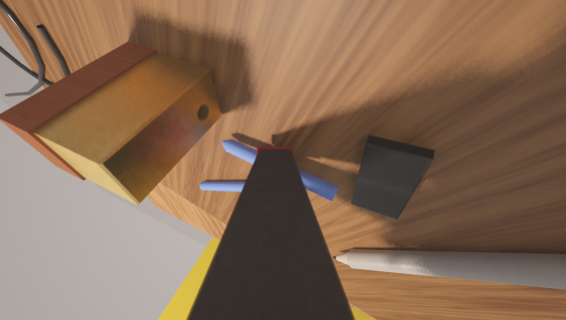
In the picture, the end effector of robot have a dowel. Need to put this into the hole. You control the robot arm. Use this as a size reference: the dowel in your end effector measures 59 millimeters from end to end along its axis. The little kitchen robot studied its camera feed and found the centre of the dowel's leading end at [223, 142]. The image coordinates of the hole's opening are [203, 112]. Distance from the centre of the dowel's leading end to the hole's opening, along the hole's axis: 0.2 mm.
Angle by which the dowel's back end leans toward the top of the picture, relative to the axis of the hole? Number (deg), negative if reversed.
-4

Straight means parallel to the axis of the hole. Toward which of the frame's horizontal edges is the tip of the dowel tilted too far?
Toward the top edge

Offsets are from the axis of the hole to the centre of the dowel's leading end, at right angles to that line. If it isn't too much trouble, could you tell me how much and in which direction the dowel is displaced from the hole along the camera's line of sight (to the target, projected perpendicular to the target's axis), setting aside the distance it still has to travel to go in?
22 mm away from the camera

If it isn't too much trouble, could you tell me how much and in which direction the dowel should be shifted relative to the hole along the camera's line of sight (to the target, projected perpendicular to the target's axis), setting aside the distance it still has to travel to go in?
22 mm toward the camera

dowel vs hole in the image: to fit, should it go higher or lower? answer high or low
high

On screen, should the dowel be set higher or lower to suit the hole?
higher
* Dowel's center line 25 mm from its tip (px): [266, 162]
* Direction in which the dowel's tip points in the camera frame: [-0.87, -0.40, 0.29]
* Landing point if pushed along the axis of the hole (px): [222, 142]
